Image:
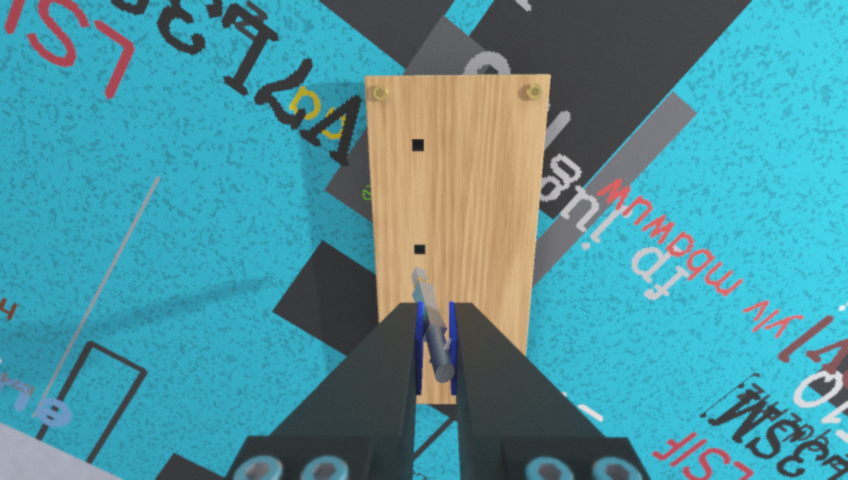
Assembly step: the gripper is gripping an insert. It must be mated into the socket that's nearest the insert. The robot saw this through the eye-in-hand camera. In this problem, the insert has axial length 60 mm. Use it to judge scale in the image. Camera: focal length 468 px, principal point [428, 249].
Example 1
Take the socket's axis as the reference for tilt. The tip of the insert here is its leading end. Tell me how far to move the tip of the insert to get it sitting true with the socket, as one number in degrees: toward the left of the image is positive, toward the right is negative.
-9°

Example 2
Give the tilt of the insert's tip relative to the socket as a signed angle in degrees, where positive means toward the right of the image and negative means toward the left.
-9°

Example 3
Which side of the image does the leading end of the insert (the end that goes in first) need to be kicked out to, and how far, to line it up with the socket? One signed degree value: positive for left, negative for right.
-9°

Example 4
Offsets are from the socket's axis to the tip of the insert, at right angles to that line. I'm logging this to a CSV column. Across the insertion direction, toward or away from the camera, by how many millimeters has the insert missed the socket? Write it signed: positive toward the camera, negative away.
-1.3

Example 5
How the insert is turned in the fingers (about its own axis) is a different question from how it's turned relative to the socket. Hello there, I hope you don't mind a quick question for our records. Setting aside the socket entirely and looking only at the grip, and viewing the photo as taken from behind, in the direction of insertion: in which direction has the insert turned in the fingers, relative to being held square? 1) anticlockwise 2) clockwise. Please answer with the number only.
2

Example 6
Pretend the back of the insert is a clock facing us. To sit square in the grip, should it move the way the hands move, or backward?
It should move backward, 23°.

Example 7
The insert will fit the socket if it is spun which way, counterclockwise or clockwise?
counterclockwise

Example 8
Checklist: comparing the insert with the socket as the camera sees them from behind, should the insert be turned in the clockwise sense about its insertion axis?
No

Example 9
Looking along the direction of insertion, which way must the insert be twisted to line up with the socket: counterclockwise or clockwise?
counterclockwise
